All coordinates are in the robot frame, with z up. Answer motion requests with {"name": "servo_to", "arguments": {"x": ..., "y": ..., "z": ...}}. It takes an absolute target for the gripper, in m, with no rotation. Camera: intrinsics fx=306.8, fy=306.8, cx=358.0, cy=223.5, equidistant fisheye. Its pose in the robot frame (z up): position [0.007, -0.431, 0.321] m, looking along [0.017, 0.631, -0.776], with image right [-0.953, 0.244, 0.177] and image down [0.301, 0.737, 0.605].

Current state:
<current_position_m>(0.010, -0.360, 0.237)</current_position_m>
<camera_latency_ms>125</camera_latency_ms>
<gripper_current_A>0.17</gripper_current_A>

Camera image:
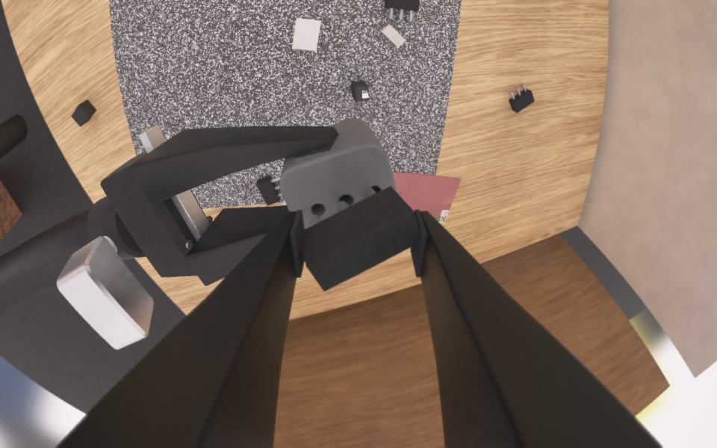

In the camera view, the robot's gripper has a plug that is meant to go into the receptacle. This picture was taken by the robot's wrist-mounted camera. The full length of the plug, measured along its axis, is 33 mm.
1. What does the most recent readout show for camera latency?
125 ms

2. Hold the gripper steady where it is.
{"name": "servo_to", "arguments": {"x": 0.010, "y": -0.360, "z": 0.237}}
